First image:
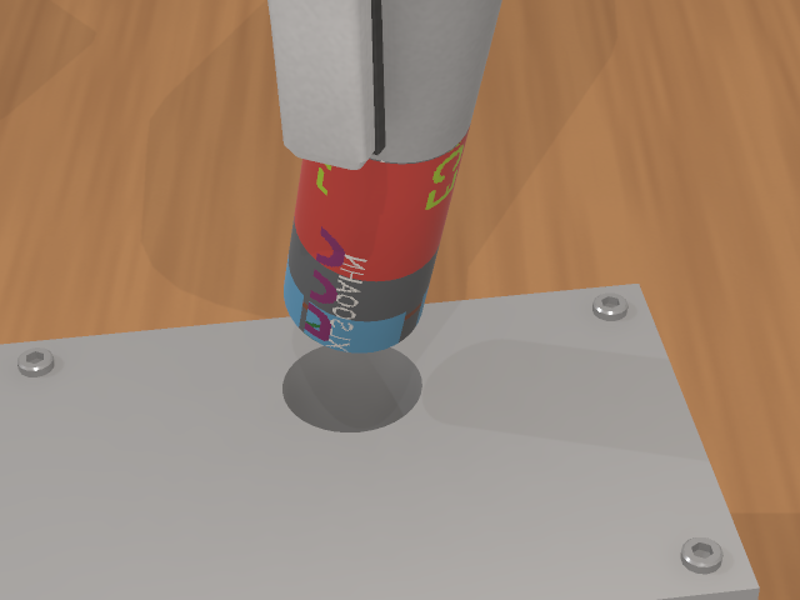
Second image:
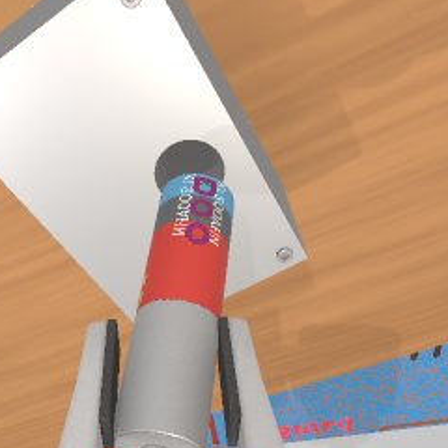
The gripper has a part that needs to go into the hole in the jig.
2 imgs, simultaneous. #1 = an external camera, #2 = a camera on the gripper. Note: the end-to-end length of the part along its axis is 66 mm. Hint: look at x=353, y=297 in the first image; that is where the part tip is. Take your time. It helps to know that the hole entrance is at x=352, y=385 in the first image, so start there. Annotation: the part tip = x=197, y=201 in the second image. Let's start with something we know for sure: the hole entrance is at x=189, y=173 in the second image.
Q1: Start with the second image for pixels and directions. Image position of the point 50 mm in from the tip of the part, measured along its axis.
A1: x=168, y=379
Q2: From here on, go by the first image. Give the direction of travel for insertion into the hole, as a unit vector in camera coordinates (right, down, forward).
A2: [0.02, 0.79, 0.61]
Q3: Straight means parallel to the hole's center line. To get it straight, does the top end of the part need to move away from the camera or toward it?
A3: Away
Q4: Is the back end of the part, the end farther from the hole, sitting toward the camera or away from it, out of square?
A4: Toward the camera
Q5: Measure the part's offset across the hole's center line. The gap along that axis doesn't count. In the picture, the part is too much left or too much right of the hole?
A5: Too much right
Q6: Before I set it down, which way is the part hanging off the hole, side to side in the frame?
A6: Right
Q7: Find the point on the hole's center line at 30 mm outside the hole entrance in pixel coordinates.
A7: x=343, y=201
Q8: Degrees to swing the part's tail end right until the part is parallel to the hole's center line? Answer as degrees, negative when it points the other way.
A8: -8
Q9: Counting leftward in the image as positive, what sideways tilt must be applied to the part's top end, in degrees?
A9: 8°
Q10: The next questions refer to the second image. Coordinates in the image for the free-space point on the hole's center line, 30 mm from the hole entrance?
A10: x=195, y=237
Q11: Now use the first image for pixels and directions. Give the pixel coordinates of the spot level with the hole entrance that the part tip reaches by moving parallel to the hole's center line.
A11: x=357, y=379
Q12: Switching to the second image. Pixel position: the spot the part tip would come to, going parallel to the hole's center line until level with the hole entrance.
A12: x=194, y=173
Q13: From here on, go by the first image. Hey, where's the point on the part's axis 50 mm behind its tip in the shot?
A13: x=409, y=17
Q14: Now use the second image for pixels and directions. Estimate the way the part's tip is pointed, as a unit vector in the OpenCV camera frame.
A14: [0.14, -0.84, 0.52]
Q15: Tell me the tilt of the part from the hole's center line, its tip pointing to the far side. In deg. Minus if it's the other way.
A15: -13
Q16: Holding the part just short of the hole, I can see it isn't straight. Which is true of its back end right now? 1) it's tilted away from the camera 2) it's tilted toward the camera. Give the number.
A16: 1
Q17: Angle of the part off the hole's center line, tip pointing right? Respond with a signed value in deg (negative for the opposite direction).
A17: 11
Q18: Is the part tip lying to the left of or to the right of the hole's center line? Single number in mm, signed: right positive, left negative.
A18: 1.3
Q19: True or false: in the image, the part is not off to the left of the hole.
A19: True
